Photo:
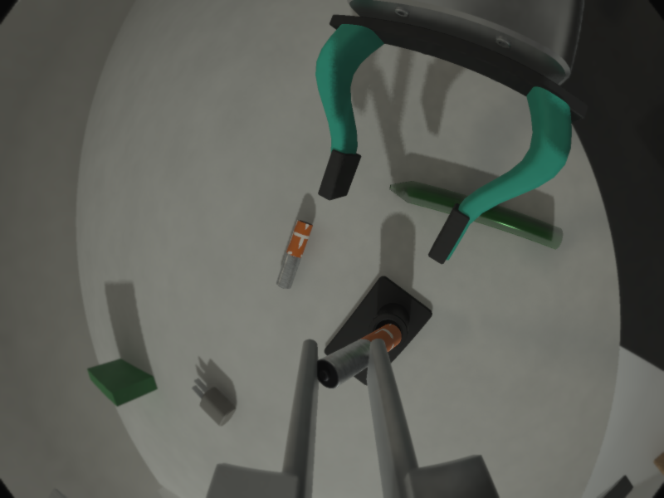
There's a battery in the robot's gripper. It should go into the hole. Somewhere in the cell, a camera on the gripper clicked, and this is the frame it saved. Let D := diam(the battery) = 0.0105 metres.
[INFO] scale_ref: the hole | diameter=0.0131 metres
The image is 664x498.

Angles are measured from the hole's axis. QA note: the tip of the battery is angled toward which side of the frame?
Right
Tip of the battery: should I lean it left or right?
Left.
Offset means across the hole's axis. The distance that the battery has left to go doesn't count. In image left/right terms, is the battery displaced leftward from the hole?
No
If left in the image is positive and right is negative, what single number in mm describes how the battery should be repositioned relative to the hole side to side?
+1.9 mm
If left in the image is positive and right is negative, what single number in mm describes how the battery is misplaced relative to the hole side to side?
-1.9 mm
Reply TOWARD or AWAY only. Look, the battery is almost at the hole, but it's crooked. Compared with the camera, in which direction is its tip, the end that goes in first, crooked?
TOWARD
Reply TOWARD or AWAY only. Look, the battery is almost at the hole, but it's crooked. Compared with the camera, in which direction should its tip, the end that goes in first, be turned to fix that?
AWAY
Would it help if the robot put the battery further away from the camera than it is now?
Yes
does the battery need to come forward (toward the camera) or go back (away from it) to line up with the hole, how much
back, 3.9 mm
